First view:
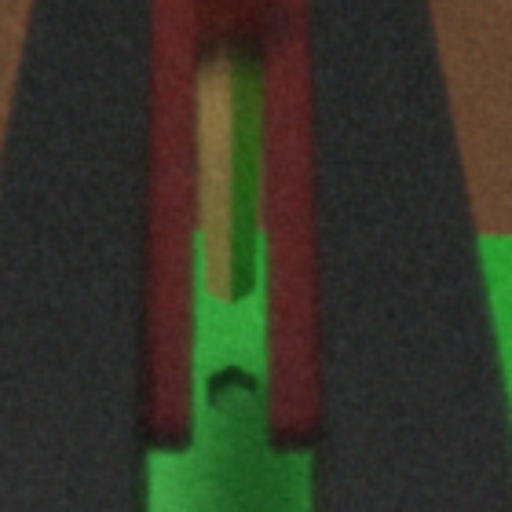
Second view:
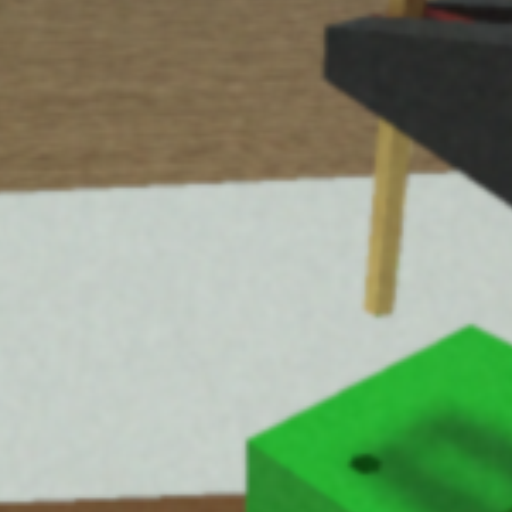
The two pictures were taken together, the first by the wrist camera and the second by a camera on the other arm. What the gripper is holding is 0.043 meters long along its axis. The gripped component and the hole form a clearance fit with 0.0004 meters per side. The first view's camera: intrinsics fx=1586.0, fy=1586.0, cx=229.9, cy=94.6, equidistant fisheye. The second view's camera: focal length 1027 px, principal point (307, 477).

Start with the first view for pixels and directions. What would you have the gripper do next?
It's lined up and straight, so slide it straight in.
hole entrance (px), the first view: (231, 390)
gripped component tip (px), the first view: (230, 279)
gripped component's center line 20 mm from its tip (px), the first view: (230, 141)
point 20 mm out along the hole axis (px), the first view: (231, 297)
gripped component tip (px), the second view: (378, 310)
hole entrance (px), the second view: (365, 464)
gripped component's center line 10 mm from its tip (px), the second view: (386, 231)
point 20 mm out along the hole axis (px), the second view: (377, 333)
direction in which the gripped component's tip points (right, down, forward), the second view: [-0.04, 0.78, 0.63]
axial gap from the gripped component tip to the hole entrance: 23 mm
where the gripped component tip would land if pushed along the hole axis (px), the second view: (364, 464)
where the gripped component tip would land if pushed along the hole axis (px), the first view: (230, 390)
